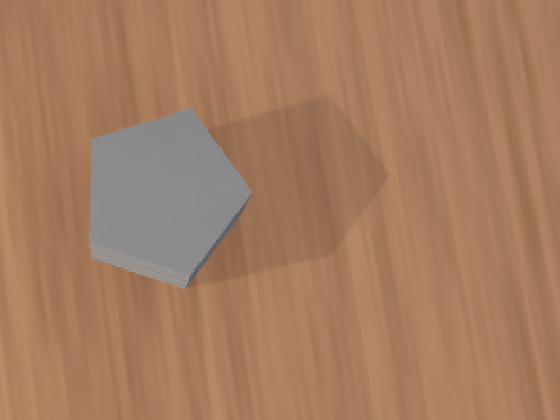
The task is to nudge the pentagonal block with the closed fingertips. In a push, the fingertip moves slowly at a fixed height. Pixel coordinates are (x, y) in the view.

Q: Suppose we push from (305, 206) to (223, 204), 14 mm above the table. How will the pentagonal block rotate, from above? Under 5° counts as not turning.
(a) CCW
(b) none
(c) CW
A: b
